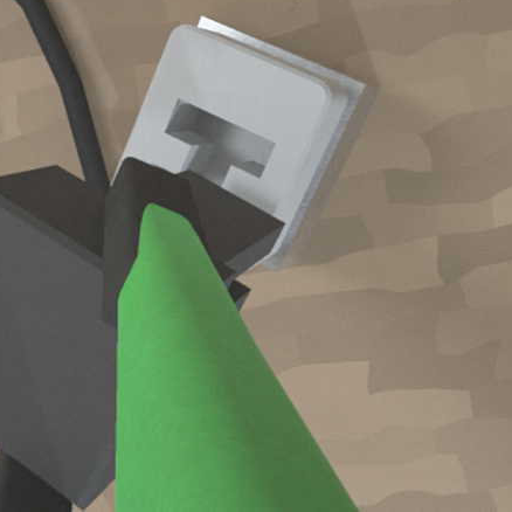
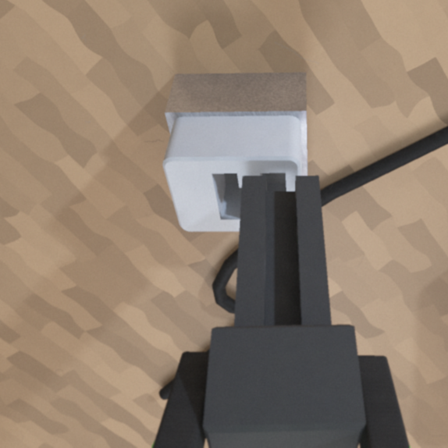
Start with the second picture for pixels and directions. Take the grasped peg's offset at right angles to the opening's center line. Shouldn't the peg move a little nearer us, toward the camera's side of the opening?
No
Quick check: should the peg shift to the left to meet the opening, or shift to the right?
It should shift to the left.
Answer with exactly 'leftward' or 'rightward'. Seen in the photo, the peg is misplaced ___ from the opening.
rightward
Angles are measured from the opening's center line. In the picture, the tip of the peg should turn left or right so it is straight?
right
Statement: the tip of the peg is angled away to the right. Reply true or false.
false
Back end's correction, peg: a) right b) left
b
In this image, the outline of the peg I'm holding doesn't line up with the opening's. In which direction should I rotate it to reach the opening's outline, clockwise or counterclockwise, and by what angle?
Counterclockwise, 3°.
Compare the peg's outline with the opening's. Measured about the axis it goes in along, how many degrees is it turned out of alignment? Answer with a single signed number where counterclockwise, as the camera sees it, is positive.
-3 degrees
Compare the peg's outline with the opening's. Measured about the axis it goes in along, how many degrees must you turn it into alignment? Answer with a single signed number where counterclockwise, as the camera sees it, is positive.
+3 degrees
